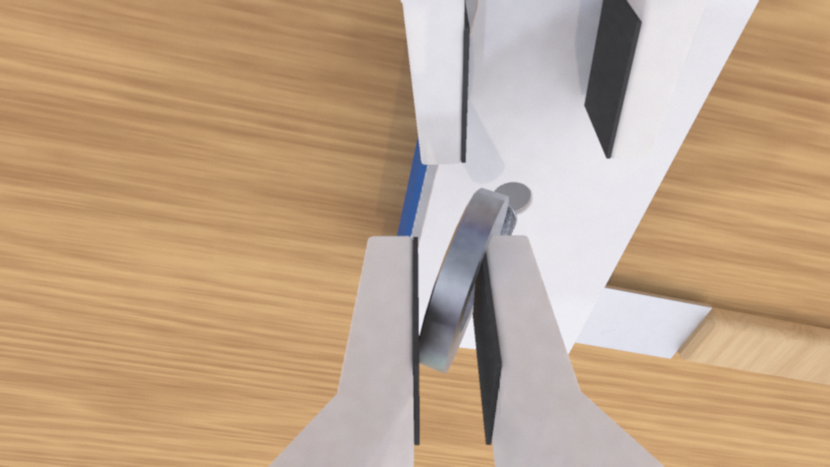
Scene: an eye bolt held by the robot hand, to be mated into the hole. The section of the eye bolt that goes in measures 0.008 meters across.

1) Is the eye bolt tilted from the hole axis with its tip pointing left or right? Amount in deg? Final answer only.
right, 13°
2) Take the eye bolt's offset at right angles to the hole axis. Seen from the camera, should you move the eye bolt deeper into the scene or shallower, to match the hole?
Deeper
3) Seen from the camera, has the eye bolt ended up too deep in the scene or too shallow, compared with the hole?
Too shallow
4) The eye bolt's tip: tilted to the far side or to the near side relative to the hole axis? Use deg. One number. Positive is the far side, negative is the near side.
22
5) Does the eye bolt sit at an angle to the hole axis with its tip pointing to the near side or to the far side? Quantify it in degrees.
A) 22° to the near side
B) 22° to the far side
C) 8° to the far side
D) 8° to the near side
B
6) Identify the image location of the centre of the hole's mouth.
(511, 199)
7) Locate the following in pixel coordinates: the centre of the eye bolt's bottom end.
(498, 218)
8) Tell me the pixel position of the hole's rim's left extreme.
(491, 203)
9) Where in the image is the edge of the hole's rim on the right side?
(531, 195)
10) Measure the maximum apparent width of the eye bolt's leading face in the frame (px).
37 px
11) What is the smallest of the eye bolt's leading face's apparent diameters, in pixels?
34 px
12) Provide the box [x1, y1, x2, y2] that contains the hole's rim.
[491, 182, 532, 215]
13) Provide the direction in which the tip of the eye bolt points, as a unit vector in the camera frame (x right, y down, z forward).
[0.30, -0.34, 0.89]
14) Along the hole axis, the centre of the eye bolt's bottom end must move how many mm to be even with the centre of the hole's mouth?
9.0 mm
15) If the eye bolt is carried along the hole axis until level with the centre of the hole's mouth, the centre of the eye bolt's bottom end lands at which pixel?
(494, 193)
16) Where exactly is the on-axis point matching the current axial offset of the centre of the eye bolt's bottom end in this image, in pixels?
(516, 224)
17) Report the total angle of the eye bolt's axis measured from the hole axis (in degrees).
25°
